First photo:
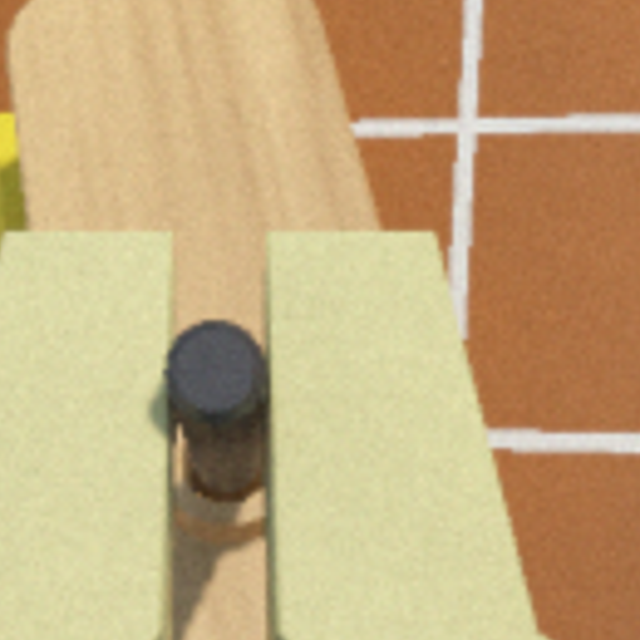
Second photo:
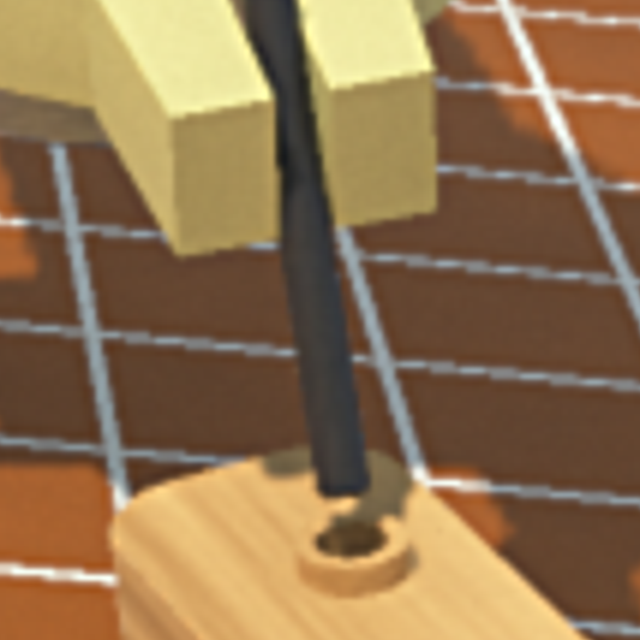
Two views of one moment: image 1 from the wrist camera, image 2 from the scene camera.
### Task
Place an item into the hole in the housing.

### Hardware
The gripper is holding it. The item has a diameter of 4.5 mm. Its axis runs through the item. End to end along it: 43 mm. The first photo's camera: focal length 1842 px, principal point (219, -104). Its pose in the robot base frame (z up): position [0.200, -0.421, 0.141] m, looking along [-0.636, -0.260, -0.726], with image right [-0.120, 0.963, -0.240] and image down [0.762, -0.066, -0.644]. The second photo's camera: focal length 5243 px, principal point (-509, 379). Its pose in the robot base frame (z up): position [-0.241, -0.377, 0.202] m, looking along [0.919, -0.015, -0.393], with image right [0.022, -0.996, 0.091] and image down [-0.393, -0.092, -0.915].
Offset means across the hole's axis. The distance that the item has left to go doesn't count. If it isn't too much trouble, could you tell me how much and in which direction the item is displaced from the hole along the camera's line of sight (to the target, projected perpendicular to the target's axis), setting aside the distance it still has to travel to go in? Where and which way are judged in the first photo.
2 mm toward the camera

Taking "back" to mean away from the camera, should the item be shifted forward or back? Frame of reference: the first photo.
back

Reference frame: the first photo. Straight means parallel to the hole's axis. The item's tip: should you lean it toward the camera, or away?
toward

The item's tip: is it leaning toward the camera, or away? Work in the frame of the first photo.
away

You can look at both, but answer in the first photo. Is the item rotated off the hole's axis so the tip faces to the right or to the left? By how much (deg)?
1° right
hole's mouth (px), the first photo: (226, 458)
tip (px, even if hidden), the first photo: (226, 456)
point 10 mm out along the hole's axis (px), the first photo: (226, 383)
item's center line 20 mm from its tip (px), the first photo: (222, 424)
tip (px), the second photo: (344, 496)
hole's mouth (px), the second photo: (352, 539)
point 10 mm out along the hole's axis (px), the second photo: (343, 433)
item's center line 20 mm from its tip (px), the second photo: (308, 258)
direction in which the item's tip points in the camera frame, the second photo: [0.16, 0.98, 0.08]
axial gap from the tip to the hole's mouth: 3 mm
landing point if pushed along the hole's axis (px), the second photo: (347, 530)
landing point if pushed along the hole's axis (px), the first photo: (226, 479)
